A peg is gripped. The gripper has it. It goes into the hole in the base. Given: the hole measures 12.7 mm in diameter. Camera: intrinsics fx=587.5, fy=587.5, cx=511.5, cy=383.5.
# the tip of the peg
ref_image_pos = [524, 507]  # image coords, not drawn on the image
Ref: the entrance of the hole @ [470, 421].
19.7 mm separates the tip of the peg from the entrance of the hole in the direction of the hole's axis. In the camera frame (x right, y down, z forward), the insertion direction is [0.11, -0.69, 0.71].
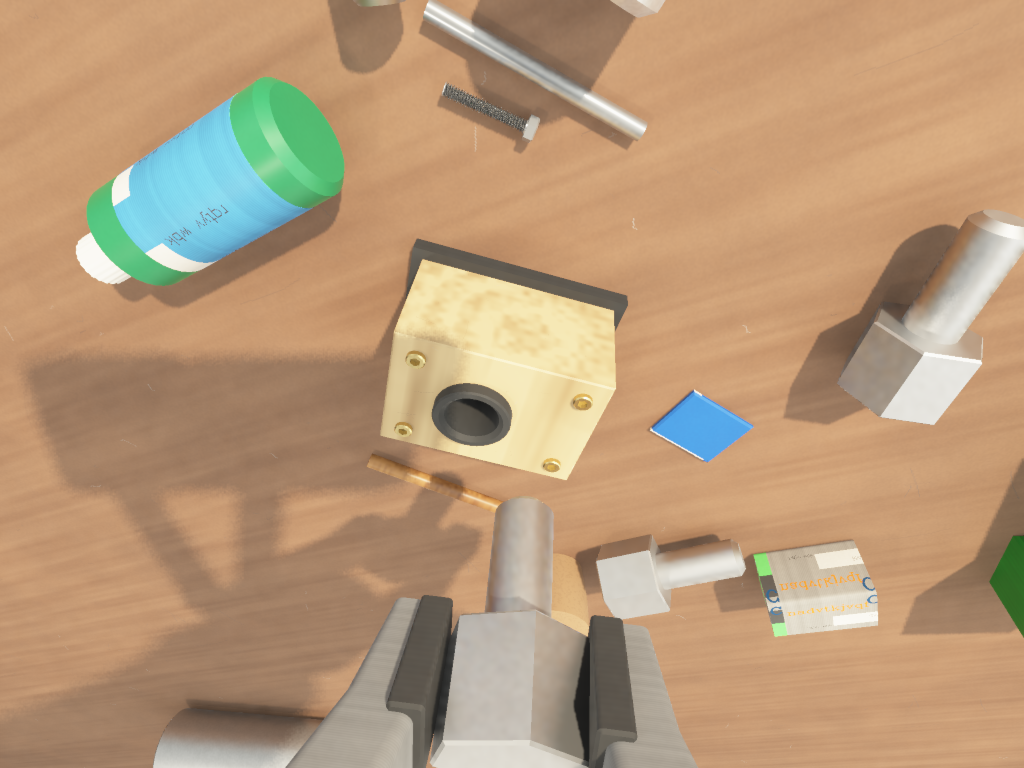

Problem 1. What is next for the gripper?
Tilt the peg's tail end 2.0 deg left, pivoting on its tip. Shift the peg 14 mm left and 1 mm closer to the camera. Then push it straight in.
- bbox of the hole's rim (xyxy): [443, 401, 498, 439]
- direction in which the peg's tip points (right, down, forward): [0.07, -0.70, 0.72]
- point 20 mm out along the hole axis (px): [455, 494]
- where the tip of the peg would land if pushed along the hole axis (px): [532, 434]
